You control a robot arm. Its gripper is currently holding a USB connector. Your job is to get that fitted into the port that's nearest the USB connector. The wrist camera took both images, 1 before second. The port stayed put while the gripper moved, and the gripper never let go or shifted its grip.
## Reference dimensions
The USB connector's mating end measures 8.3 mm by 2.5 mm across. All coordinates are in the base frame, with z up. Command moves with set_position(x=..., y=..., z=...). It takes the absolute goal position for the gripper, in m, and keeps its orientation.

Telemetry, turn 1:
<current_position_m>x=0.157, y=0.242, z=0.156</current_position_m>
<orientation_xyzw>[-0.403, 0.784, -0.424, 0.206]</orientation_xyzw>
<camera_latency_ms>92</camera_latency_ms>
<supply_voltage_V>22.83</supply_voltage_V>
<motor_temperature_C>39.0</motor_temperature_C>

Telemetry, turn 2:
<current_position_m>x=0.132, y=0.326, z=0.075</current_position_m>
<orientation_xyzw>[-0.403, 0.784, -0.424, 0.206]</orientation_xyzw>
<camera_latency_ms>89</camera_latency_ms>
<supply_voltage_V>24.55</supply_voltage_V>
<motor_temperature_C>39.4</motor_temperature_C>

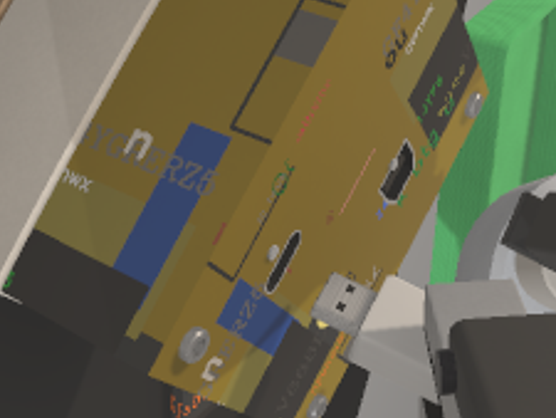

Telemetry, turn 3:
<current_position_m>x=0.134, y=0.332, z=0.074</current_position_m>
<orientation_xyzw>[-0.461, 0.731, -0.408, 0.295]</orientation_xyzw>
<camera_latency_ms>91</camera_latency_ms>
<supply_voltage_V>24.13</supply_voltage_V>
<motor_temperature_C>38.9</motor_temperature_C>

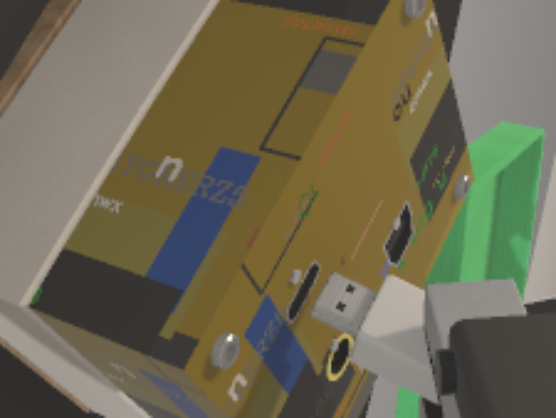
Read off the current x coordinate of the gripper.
0.134 m

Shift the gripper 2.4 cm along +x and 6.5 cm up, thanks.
set_position(x=0.158, y=0.332, z=0.139)
